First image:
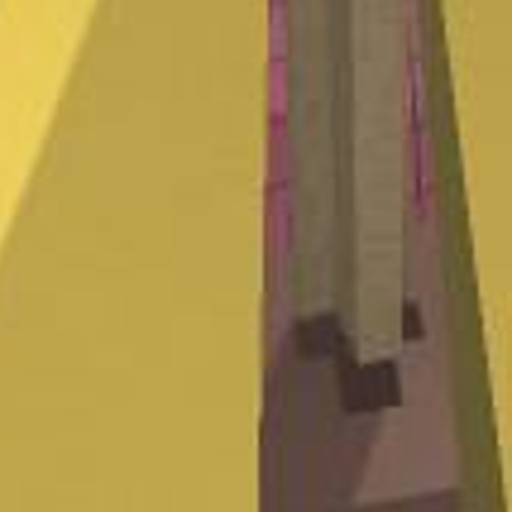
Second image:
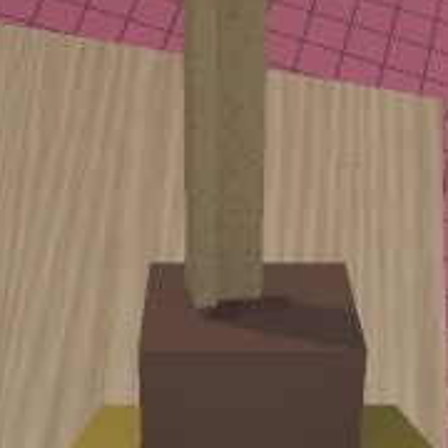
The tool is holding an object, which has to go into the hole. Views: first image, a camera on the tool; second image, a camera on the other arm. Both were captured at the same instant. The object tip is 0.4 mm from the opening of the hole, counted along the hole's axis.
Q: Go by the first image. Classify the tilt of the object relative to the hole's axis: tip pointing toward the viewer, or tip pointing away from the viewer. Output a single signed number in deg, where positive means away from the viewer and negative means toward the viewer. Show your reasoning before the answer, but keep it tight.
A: If it were straight, the object would be seen about 43° from end-on
It's seen about 44° from end-on
Its back end leans 44 - 43 = 1° away from the viewer, so its tip points toward the viewer
Final answer: -1

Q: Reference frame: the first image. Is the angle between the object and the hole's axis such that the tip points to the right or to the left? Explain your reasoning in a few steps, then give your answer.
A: Tip at [362, 325]
20 mm back along its center line: [359, 86]
If it were straight, that would be at [326, 91]
The difference has a component of 33.2 px to the right
At about 16.64 px/mm, that's 33.2 / 16.64 = 2.0 mm
Its back end leans asin(2.0 / 20) = 6° that way, so its tip points to the left
Final answer: Left

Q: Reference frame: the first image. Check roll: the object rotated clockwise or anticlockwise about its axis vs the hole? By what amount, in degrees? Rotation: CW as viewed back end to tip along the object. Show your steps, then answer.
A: Across its tip, its midline runs from [316, 336] to [408, 314]
Matched to the hole, that would run from [315, 330] to [410, 320]
So it's rolled about 9° anticlockwise
Final answer: Anticlockwise, 9 degrees

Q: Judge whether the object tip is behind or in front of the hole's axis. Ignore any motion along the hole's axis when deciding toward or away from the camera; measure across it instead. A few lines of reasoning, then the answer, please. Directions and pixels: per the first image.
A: The first image: tip at [362, 325], hole at [364, 360]
The second image: tip at [225, 298], hole at [249, 303]
Let g be the gap along the axis, d the offset away from the first image's camera, and s the offset to the right in the first image
s ≈ 0.2 mm
In the first image it looks 2.2 mm out along the axis: 0.68 g + 0.74 d = 2.2
In the second image it looks -2.6 mm across the axis (right is positive): -1.0 d - 0.01 s = -2.6
Solving: g = 0.4 mm, d = 2.6 mm
Final answer: Behind
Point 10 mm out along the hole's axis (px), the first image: [346, 247]
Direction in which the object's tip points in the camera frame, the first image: [0.02, 0.86, 0.51]
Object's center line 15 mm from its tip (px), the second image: [225, 153]
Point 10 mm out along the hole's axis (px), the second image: [251, 211]
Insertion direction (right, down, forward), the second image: [0.00, 0.85, 0.52]
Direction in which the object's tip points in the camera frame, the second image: [0.00, 0.90, 0.44]
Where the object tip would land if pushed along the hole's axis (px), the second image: [224, 302]
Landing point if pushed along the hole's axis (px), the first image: [363, 329]

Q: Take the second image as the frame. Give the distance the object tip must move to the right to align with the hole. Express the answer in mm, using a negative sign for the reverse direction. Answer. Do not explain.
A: +2.6

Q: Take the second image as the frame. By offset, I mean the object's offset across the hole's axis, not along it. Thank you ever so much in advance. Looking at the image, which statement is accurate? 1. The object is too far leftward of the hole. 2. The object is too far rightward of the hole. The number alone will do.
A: 1
